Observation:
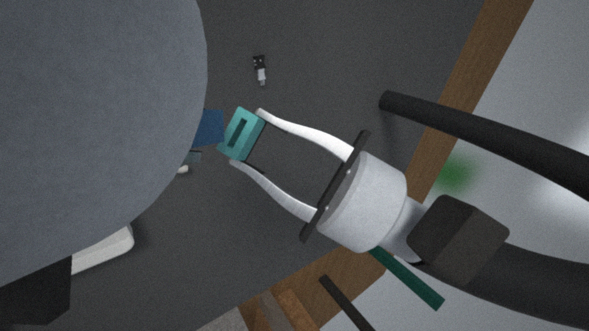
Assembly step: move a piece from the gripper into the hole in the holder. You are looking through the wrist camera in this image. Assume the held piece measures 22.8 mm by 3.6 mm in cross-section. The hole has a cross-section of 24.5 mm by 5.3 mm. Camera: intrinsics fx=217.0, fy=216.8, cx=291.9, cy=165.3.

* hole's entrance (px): (236, 133)
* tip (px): (221, 125)
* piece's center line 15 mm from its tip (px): (208, 127)
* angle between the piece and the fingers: 22.3°
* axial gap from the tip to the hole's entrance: 11.6 mm
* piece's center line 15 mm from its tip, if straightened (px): (210, 121)
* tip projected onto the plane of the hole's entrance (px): (229, 128)
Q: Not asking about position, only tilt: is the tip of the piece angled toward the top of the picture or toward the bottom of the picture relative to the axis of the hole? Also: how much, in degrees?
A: 14.1° up
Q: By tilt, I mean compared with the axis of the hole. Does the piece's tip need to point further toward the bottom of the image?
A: Yes
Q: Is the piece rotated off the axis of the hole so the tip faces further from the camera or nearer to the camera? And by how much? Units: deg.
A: 2.1° nearer
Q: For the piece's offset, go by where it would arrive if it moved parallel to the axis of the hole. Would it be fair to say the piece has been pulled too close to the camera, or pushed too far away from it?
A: pushed
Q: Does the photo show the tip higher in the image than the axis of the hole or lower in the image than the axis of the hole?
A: higher
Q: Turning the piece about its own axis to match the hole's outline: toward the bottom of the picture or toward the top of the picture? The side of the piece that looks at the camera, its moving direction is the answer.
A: down
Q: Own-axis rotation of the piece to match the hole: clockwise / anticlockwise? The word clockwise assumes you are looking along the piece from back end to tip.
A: clockwise
